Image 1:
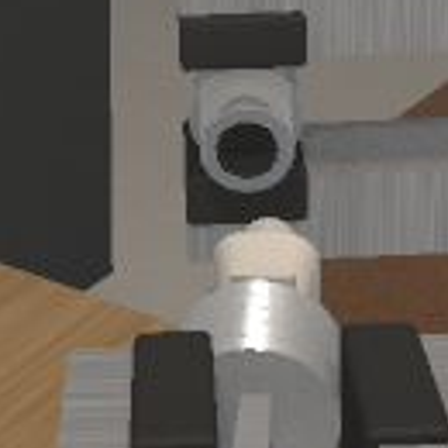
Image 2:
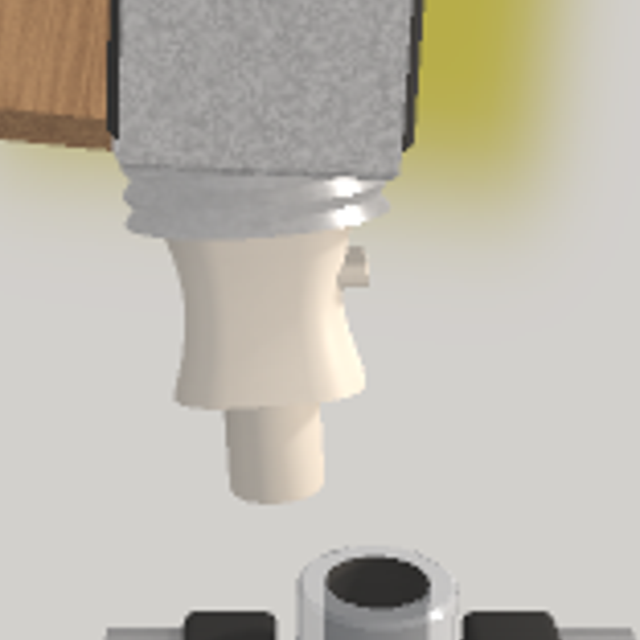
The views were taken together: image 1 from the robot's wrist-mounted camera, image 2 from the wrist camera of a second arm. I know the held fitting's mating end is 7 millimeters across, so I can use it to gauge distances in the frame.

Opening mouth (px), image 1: (247, 150)
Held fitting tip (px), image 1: (269, 240)
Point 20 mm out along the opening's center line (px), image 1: (249, 234)
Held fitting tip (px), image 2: (277, 486)
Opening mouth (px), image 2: (377, 581)
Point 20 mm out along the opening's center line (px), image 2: (381, 332)
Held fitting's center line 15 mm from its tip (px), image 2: (263, 287)
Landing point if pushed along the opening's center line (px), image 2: (277, 598)
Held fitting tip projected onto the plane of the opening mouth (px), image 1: (267, 203)

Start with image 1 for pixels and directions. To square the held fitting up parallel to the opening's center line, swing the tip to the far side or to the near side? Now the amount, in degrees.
4° to the far side

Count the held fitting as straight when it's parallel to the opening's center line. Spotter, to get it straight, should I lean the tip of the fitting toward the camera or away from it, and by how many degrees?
Away from the camera, 4°

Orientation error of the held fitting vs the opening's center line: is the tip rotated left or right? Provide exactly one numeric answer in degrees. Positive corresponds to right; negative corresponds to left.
5

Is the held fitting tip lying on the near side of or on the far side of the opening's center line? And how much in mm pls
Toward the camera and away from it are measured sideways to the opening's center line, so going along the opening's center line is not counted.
7.7 mm to the far side
